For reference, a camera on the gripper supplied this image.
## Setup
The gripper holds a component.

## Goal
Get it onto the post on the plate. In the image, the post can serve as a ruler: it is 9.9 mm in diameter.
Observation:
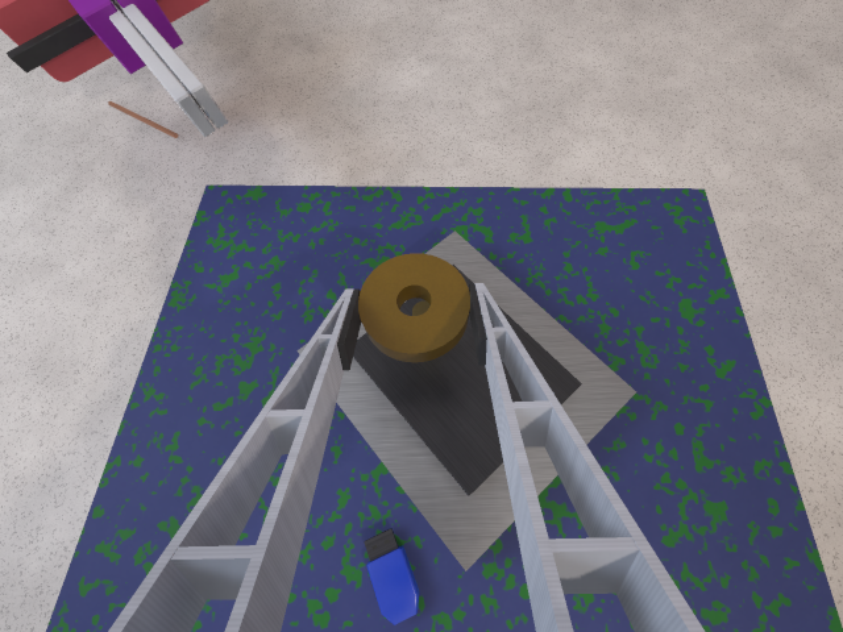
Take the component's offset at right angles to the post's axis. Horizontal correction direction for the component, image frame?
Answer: right
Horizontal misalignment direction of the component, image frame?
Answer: left
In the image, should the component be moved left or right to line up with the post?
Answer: Right
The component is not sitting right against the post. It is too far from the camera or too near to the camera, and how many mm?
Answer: Too near to the camera, by 1.1 mm.
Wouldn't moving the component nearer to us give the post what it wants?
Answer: No
